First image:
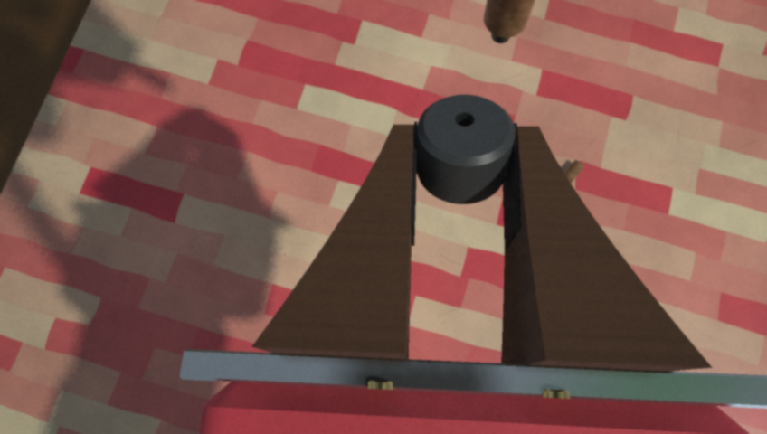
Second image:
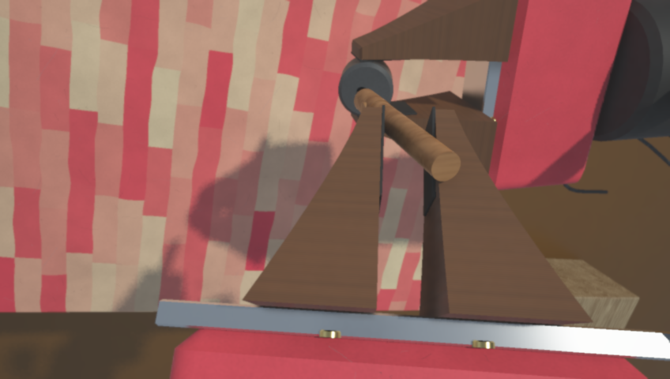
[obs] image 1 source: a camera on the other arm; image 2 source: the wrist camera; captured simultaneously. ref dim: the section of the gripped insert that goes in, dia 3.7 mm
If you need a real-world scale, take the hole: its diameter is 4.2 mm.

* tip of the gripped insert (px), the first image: (500, 35)
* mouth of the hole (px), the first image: (464, 119)
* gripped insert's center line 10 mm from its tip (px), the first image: (509, 3)
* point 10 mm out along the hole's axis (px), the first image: (468, 86)
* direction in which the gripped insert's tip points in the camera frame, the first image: [0.06, 0.22, 0.97]
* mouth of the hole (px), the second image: (361, 92)
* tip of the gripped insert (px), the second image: (359, 95)
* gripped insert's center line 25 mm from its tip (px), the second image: (386, 117)
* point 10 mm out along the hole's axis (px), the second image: (360, 99)
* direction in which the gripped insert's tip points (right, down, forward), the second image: [-0.27, -0.44, 0.85]
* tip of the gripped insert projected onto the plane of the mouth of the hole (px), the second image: (361, 80)
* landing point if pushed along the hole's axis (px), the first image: (486, 119)
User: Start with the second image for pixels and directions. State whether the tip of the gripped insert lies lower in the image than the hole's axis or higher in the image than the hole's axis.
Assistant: higher
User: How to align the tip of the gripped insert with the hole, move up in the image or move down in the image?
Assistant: down
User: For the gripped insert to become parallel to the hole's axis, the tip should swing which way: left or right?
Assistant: right
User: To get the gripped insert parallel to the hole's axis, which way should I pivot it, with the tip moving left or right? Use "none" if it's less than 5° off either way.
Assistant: right
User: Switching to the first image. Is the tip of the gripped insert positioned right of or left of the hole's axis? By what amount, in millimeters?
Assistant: 5 mm right
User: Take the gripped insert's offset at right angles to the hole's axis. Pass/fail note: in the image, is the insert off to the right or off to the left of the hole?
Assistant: Off to the right
